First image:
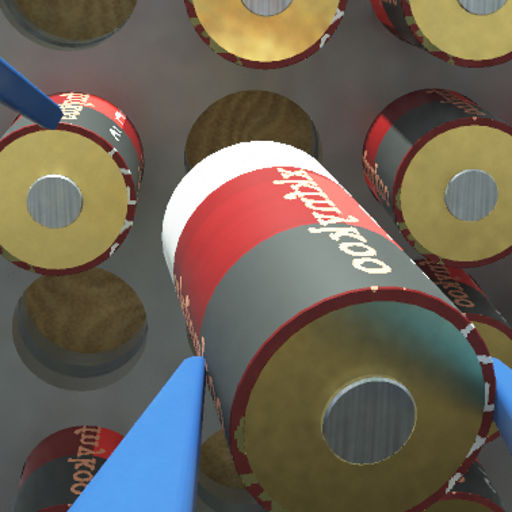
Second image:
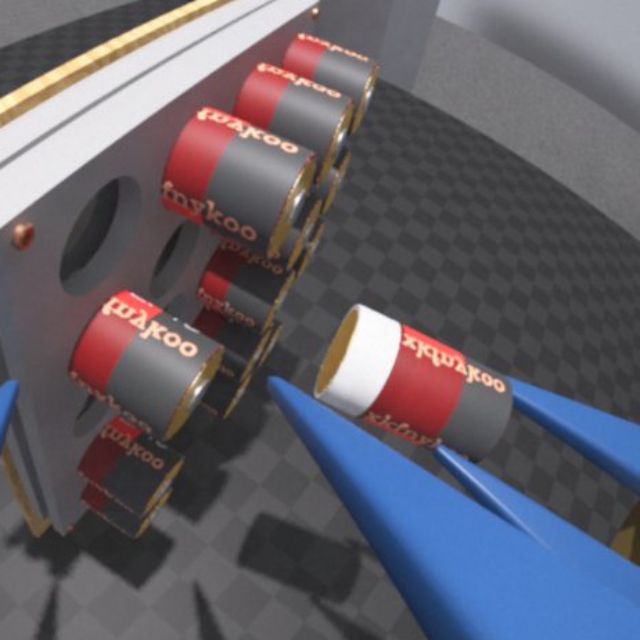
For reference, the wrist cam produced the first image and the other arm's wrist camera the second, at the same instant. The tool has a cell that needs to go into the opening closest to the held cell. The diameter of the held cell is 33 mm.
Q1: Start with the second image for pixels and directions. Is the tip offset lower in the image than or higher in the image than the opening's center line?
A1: lower
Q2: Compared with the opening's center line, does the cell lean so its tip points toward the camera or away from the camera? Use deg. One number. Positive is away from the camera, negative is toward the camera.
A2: -8
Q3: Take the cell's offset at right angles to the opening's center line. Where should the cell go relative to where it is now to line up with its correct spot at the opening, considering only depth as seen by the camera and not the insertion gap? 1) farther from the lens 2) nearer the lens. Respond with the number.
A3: 1
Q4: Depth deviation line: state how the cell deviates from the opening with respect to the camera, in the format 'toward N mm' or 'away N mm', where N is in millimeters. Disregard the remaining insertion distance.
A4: toward 4.9 mm
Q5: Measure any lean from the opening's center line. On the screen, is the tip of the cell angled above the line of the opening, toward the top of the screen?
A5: No
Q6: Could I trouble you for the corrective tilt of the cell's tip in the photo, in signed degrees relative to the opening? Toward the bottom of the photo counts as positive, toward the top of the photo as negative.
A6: -4°
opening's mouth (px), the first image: x=253, y=158
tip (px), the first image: x=254, y=230
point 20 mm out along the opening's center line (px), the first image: x=259, y=179
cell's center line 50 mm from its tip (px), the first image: x=339, y=370
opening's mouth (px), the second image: x=176, y=257
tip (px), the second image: x=336, y=350
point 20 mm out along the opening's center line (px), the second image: x=224, y=283
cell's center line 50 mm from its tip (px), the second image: x=460, y=409
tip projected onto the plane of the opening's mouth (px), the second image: x=170, y=259
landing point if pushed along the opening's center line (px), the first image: x=235, y=147
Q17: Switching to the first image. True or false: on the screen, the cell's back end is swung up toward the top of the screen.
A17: False
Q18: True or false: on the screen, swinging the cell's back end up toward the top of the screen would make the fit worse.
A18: False
